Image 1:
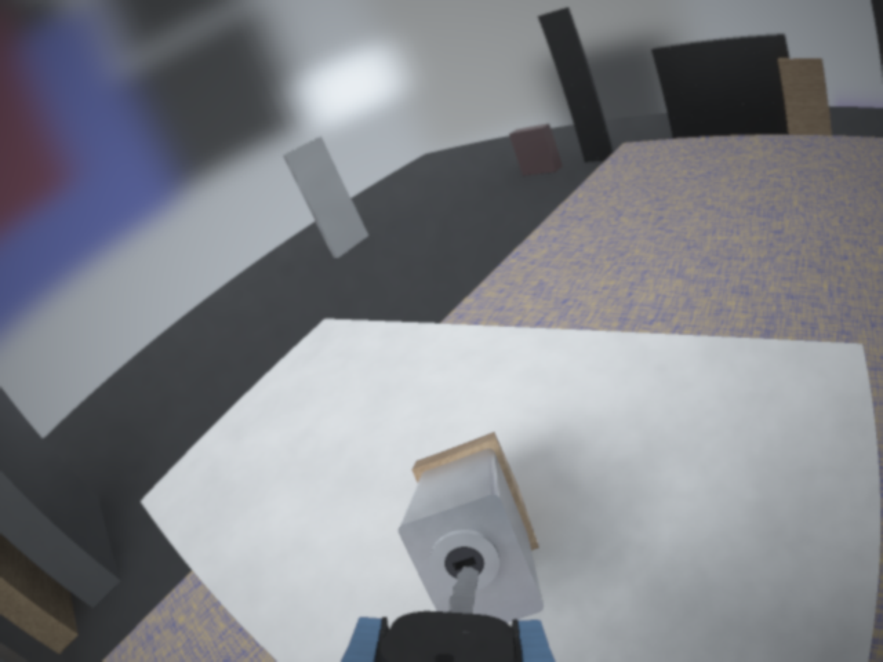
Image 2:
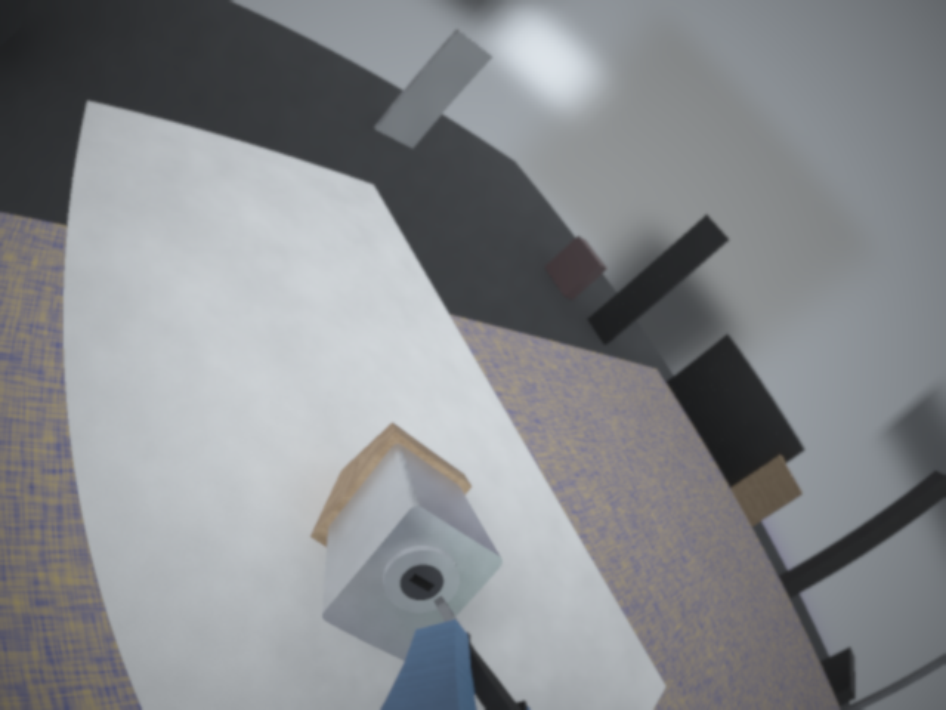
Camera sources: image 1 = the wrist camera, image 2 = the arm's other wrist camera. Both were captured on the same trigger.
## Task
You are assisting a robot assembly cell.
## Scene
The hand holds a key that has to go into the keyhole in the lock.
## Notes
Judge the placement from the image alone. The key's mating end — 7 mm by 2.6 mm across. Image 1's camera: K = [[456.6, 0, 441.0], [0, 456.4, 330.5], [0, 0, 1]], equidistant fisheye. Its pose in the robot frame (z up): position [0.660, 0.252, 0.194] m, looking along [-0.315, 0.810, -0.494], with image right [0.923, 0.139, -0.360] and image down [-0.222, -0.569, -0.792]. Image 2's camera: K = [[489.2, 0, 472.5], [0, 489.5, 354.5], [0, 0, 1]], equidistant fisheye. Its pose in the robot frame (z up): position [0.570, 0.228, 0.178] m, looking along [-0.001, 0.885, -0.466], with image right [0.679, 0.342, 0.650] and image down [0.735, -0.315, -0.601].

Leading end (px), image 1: (467, 571)
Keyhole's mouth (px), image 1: (464, 563)
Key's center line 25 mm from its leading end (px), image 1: (458, 607)
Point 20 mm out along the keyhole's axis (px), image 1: (461, 596)
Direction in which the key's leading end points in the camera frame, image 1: [0.14, 0.14, 0.98]
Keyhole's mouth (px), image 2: (421, 582)
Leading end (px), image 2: (439, 600)
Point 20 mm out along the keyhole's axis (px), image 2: (433, 623)
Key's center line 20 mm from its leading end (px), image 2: (460, 637)
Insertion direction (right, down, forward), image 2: [-0.23, -0.11, 0.97]
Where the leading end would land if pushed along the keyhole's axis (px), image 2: (433, 580)
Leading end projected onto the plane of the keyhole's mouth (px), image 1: (468, 555)
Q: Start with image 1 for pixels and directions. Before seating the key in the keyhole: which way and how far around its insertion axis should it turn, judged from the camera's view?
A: counterclockwise 22.8°
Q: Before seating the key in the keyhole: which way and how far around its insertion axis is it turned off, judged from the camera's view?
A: clockwise 22.8°
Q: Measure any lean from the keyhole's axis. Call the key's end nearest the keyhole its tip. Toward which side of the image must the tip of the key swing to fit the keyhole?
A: Left
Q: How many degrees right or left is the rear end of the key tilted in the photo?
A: 3.5° left.
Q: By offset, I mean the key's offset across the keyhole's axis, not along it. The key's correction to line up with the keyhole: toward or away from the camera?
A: Away
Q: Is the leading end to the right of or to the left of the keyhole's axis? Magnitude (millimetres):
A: 1.0 mm right
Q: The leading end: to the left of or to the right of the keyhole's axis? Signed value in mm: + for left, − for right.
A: -1.0
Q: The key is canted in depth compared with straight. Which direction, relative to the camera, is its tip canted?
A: Away from the camera
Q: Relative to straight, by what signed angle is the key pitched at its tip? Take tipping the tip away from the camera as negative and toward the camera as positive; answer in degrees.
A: -7.1°
